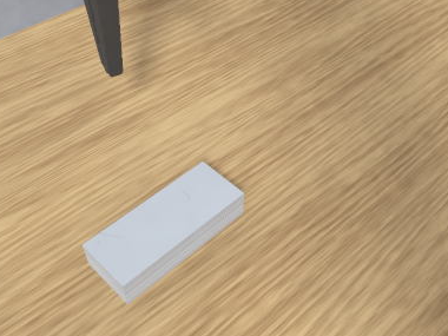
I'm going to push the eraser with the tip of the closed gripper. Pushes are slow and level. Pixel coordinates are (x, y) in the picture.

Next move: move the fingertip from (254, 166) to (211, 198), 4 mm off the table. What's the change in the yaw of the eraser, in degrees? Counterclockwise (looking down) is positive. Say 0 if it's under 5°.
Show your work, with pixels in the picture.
In the picture, it goes mostly left.
The center of mass is at (167, 228).
The push's line passes through the center of mass.
Pushing left, through the center of mass, slides it with almost no turn.
Answer: 0
